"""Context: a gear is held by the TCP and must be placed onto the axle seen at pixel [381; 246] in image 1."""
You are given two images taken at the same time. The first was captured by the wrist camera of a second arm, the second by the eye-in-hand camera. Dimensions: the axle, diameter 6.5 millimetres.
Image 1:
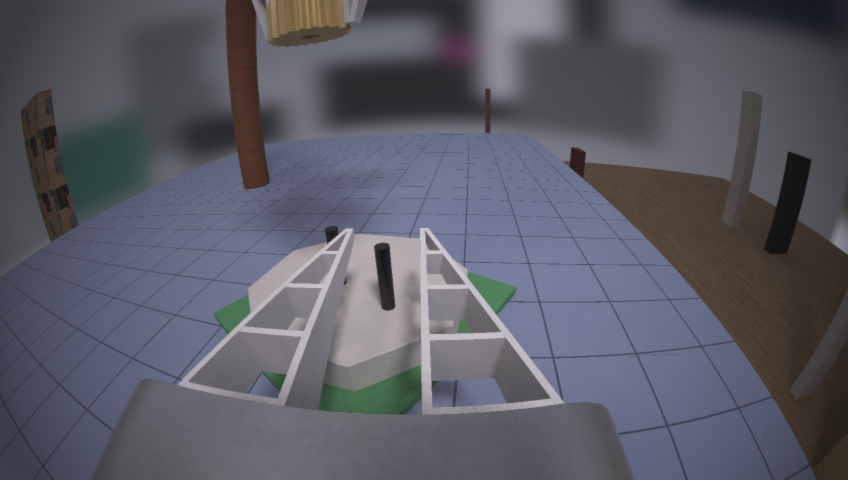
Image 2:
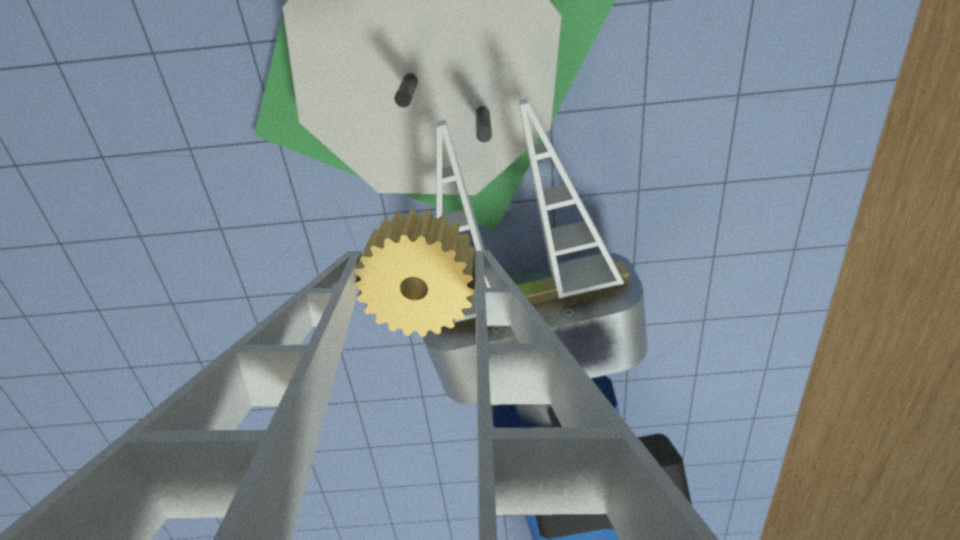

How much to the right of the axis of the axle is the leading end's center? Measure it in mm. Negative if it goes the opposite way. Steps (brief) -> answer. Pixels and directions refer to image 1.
Leading end at [309, 36], axle at [381, 246]
Gap along the axis ≈ 83.8 mm
Pushed straight on, it lands at [333, 251]
Its miss has a component of 48.4 px left
Scale that way ≈ 2.43 px/mm
Offset = 48.4 / 2.43 = 19.9 mm
Final answer: -19.9

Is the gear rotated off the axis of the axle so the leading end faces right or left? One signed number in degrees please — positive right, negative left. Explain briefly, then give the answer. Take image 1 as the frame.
Leading end at [309, 36]
10 mm back along its center line: [307, 11]
If it were straight, that would be at [308, 11]
The difference has a component of 1.2 px left
At about 2.81 px/mm, that's 1.2 / 2.81 = 0.4 mm
Its rear end leans asin(0.4 / 10) = 2° that way, so its leading end points right
Final answer: 2
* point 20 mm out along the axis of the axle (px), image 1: [377, 199]
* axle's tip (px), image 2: [484, 134]
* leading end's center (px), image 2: [421, 259]
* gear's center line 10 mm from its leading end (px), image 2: [416, 279]
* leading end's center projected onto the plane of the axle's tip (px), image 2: [437, 153]

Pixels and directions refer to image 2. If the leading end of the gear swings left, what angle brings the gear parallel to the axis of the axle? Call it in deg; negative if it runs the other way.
3

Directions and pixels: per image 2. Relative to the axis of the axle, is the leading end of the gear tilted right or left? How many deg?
3 degrees right
